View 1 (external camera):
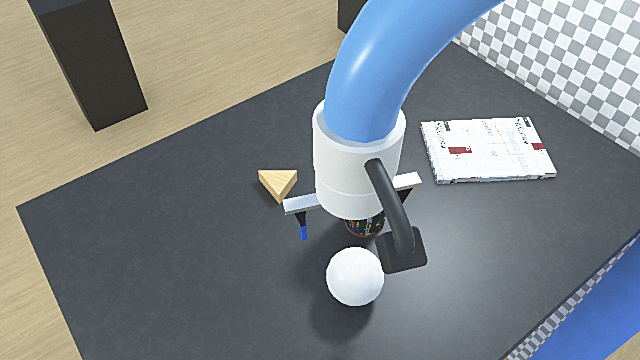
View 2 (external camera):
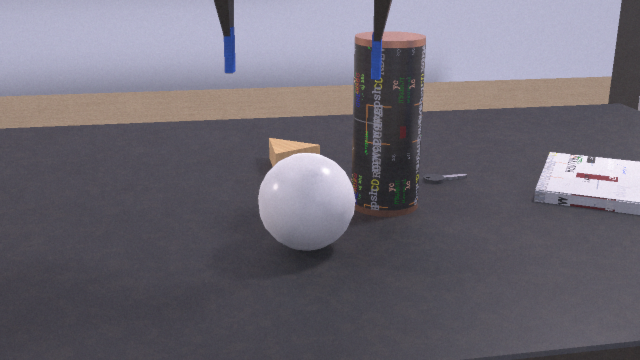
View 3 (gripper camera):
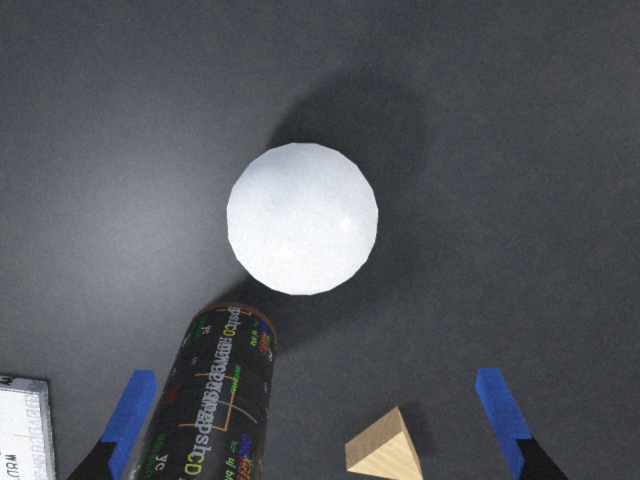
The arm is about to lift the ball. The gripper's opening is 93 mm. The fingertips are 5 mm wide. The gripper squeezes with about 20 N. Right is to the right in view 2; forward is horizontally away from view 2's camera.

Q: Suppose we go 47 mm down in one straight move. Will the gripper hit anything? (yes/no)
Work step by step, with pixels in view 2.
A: Path of the gripper's tip: (301, 75) to (301, 143)
Height above the table: 117 mm to 70 mm
Nothing is in the way.
Answer: no
